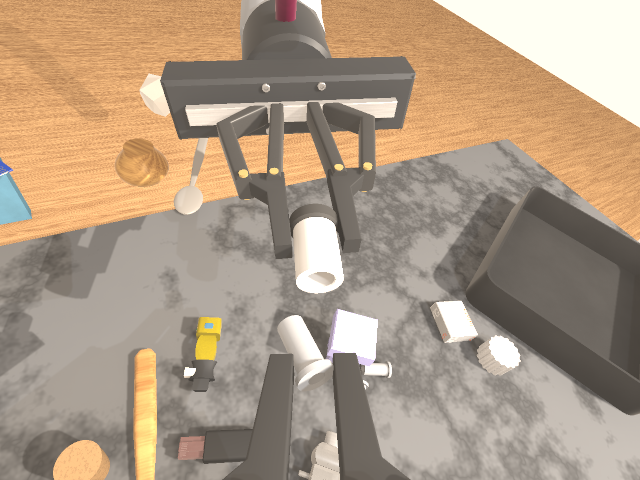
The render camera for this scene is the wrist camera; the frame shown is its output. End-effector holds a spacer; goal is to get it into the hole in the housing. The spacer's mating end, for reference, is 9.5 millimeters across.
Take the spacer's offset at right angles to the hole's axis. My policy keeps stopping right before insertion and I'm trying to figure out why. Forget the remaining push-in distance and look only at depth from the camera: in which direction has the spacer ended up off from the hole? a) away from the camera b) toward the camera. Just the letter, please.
b

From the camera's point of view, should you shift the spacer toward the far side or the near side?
The far side

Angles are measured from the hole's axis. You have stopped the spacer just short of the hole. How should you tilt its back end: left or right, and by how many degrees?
Left, 21°

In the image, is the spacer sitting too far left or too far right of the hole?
Left

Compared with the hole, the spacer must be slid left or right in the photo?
Right

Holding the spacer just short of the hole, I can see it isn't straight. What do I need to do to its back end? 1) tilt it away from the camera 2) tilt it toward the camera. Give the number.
1

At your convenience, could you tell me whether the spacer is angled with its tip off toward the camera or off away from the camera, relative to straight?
Away
